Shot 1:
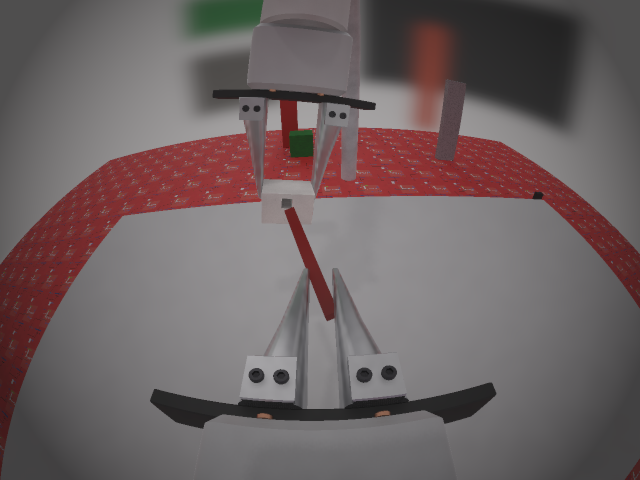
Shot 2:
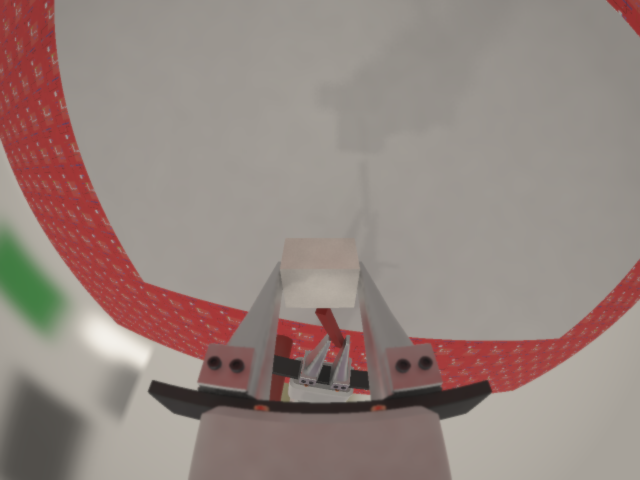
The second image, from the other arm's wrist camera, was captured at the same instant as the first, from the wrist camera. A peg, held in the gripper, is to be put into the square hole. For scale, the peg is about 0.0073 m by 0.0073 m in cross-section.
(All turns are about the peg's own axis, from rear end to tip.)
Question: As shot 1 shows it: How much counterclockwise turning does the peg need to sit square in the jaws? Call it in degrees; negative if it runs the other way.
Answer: -10

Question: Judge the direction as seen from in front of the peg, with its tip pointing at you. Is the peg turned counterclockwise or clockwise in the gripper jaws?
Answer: clockwise

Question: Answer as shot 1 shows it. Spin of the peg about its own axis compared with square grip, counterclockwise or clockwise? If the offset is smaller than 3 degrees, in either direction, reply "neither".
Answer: counterclockwise
